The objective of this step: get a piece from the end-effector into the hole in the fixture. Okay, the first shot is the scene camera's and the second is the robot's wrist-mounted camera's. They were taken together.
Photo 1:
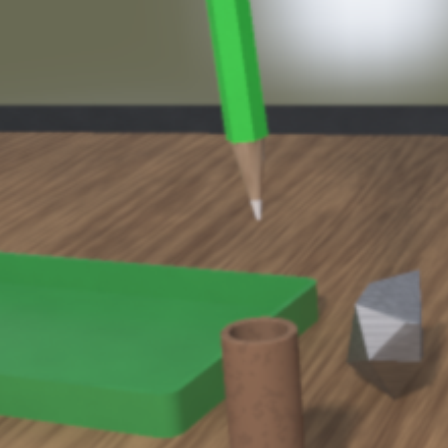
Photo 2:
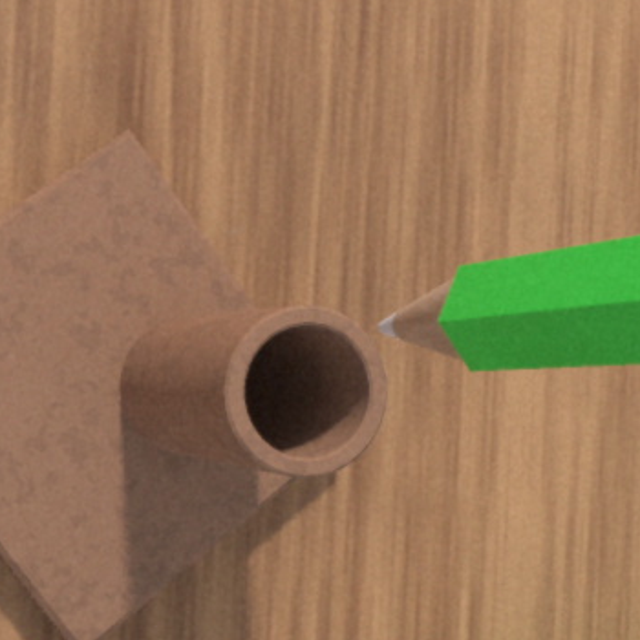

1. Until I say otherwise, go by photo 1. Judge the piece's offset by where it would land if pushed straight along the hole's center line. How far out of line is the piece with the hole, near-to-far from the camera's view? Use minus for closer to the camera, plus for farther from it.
-7.5 mm
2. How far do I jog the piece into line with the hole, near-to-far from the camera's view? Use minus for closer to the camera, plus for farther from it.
+7.5 mm
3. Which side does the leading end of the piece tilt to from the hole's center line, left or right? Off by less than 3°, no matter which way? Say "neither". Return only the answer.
Right
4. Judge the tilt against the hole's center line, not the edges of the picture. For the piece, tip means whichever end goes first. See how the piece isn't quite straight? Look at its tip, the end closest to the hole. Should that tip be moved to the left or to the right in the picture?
Left
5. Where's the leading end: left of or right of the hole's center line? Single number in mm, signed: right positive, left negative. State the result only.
1.9
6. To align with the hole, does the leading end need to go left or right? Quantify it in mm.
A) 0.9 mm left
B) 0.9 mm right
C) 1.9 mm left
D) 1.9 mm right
C
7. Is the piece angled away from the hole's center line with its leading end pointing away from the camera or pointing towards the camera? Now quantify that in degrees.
0°
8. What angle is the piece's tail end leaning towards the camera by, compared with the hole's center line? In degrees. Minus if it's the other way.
0
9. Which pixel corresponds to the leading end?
(258, 219)
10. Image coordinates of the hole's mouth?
(258, 329)
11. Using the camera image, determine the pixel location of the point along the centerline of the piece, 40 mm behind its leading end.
(234, 48)
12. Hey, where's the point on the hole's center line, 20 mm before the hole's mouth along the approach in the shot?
(253, 253)
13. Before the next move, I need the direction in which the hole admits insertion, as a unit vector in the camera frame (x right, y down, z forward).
[0.07, 0.92, 0.40]
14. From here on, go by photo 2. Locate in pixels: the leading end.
(381, 327)
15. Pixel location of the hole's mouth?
(308, 391)
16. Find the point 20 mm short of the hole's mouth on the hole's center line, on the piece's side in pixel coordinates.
(378, 395)
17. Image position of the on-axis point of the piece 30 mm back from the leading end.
(561, 308)
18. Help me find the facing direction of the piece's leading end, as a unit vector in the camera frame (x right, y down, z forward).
[-0.47, 0.05, 0.88]
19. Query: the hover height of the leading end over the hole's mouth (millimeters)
30.6 mm
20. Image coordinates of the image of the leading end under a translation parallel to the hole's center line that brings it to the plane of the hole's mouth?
(274, 333)
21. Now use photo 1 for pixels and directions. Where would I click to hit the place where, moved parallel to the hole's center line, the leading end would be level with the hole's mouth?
(267, 339)
